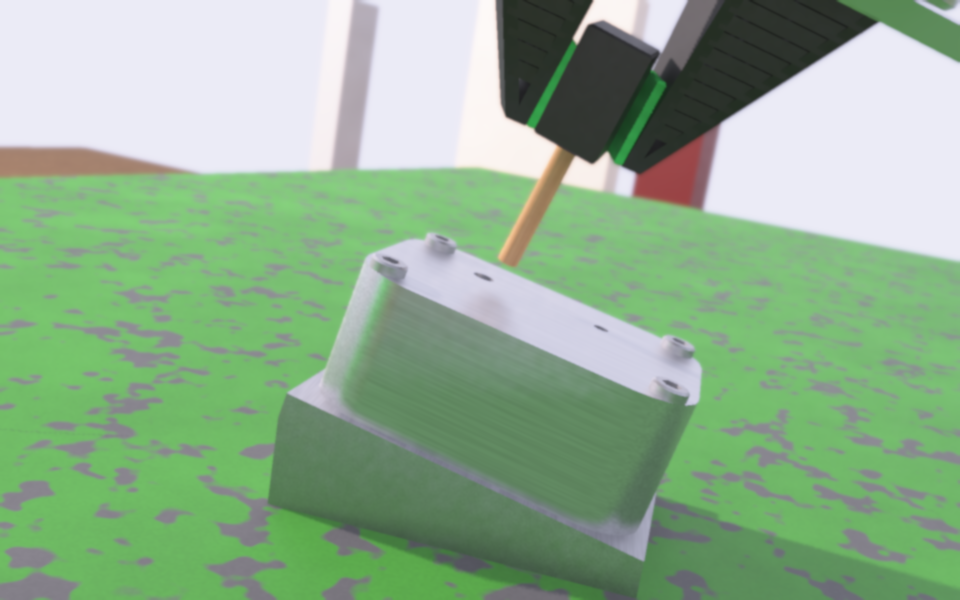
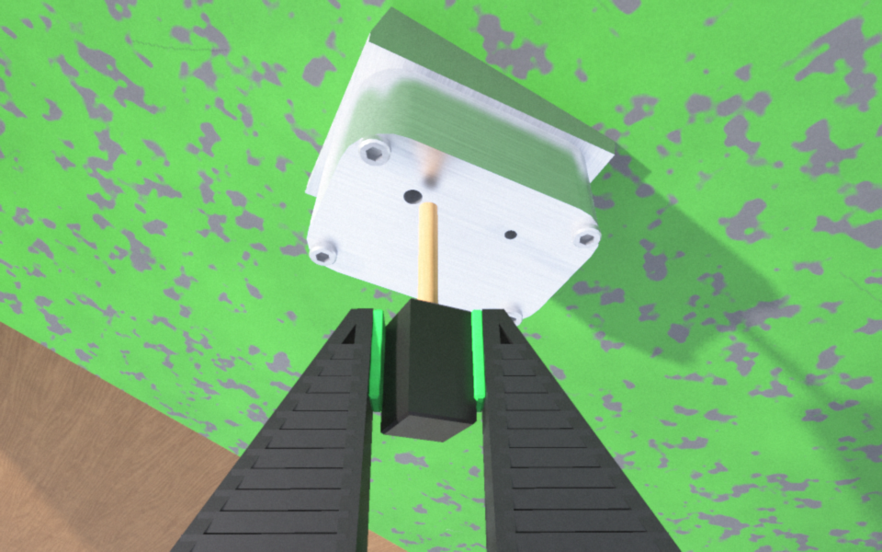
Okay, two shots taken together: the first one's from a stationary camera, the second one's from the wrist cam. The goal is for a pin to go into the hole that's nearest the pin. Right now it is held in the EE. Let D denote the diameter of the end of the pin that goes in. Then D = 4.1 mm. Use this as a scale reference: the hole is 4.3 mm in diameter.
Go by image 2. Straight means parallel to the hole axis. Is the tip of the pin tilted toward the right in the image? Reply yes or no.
no
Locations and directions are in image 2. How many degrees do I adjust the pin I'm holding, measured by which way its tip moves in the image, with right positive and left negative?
3°
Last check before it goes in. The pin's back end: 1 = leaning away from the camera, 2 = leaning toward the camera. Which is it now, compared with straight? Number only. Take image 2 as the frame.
1
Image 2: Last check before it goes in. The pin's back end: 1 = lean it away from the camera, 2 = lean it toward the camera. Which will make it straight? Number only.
2
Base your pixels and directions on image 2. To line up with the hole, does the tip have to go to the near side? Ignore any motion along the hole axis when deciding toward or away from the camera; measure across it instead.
no
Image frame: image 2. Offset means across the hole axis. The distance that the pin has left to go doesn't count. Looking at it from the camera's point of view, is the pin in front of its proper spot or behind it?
front
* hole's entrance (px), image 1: (483, 277)
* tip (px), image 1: (507, 261)
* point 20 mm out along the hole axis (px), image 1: (521, 182)
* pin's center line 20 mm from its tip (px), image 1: (554, 173)
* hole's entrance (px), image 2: (412, 197)
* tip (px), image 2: (428, 207)
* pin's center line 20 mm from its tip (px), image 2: (428, 288)
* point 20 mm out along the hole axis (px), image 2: (406, 263)
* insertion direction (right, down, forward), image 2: [0.03, -0.74, 0.67]
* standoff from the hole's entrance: 4.3 mm
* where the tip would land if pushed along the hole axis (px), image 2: (429, 194)
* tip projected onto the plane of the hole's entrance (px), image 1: (499, 281)
